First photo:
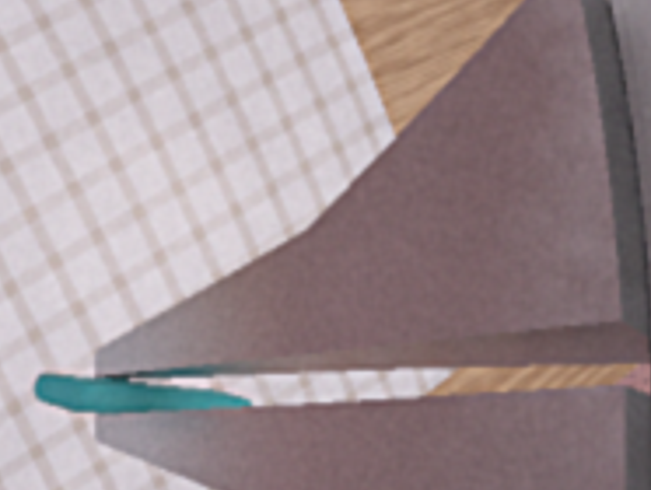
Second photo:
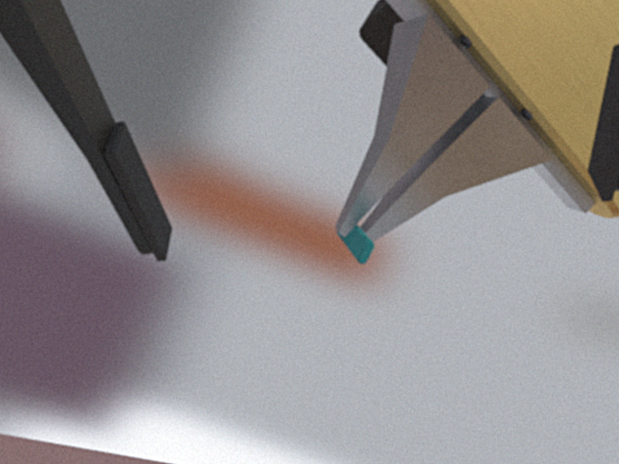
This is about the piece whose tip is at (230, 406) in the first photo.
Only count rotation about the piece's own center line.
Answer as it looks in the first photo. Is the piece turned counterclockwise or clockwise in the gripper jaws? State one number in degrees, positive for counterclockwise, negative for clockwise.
-15
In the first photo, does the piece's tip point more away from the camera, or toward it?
away
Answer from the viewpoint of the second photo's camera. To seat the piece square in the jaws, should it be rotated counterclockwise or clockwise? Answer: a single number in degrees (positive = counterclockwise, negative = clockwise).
-15
